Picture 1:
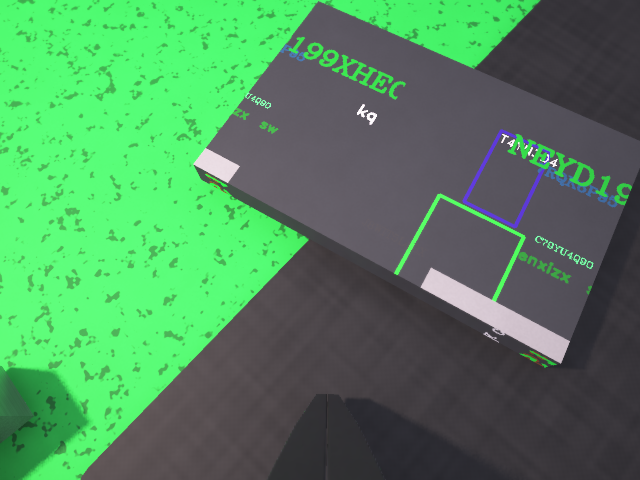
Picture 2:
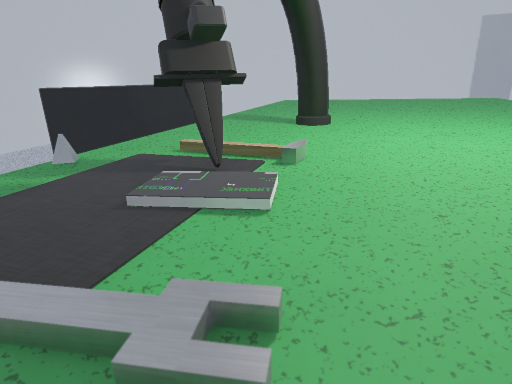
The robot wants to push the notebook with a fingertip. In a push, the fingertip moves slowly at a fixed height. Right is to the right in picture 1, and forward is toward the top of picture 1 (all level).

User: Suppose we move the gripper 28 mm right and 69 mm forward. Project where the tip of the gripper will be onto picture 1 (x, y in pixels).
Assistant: [405, 199]

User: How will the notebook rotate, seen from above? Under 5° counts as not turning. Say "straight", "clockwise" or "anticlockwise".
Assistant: straight

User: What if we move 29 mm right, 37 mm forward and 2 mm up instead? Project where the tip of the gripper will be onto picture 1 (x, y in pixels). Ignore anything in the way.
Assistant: [415, 287]
